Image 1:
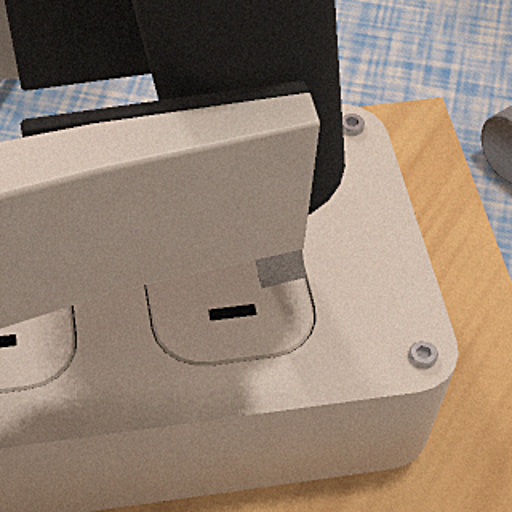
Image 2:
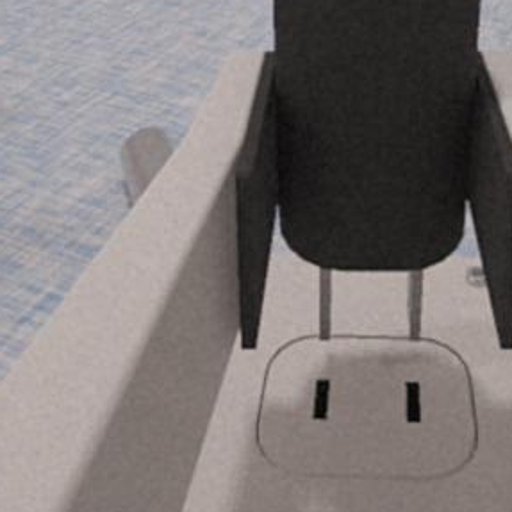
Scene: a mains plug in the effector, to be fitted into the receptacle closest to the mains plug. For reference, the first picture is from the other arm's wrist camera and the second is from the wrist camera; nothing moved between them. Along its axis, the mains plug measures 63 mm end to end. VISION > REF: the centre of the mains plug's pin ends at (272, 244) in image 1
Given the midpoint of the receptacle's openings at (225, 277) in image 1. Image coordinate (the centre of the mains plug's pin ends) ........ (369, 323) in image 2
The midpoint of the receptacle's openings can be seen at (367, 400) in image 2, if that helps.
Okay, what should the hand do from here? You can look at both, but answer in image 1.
Tilt the mains plug's upper end 9 degrees right and 3 degrees away from the camera, pivoting on its tip. Twist it 2 degrees clockwise, as seen from its upper end. Move the mains plug 7 mm left and 1 mm toward the camera. Then guide it straight in.
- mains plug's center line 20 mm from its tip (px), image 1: (257, 151)
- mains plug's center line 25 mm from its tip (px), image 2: (372, 186)
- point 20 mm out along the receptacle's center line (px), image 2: (367, 273)
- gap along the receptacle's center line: 7 mm
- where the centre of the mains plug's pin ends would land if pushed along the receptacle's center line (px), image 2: (369, 362)
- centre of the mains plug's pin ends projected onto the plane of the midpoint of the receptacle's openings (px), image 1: (270, 272)
